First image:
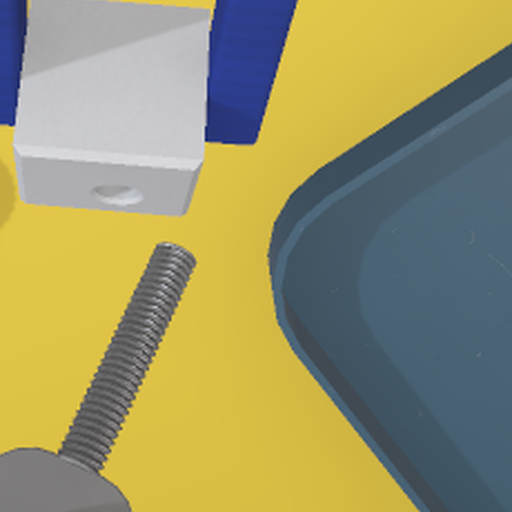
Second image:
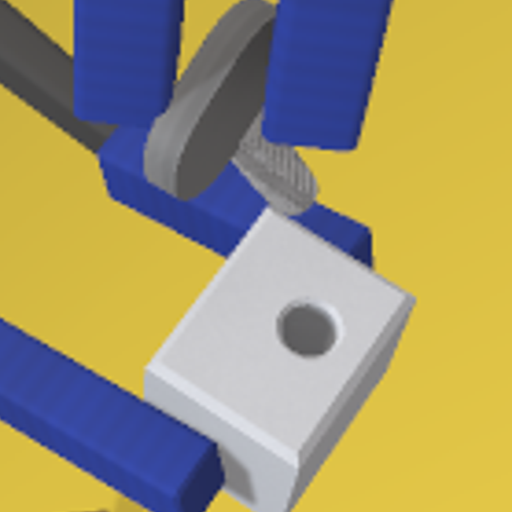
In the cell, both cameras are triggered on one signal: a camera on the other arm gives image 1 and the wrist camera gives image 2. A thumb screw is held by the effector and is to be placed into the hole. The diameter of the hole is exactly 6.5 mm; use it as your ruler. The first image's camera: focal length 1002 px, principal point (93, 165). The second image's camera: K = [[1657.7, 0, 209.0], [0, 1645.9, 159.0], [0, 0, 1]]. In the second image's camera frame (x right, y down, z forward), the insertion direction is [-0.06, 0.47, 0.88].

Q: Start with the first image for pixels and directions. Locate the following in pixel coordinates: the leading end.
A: (176, 253)

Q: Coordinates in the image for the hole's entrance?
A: (116, 195)

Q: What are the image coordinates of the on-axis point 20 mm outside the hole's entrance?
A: (105, 331)

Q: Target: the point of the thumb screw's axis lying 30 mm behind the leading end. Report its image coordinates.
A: (78, 464)

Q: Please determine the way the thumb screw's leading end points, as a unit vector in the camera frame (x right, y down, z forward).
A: [0.42, -0.79, 0.44]

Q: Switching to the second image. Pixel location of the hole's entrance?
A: (310, 328)

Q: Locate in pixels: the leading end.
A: (292, 190)

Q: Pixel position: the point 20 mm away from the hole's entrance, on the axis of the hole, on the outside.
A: (331, 254)

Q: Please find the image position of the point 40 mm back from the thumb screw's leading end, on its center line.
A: (212, 88)

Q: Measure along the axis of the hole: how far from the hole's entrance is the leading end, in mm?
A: 11.0 mm

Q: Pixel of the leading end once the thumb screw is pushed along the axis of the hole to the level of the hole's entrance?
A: (282, 233)

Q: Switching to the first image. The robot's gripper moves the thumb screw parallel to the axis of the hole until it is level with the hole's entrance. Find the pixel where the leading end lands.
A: (180, 176)

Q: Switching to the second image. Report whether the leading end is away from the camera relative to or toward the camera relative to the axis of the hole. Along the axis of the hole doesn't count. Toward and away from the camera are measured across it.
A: away

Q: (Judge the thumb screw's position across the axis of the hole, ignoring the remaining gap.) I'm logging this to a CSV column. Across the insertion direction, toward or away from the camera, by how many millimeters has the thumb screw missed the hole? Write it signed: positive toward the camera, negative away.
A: -10.9

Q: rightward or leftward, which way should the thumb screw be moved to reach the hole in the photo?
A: rightward

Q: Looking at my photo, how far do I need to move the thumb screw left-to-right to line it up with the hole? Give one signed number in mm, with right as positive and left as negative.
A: +5.7 mm

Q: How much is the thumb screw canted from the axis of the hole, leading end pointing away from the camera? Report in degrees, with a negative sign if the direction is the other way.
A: 18

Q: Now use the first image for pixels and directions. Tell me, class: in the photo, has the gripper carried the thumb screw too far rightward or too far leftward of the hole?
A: It has carried it too far rightward.

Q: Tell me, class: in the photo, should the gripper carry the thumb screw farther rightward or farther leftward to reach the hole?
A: It should carry it farther leftward.
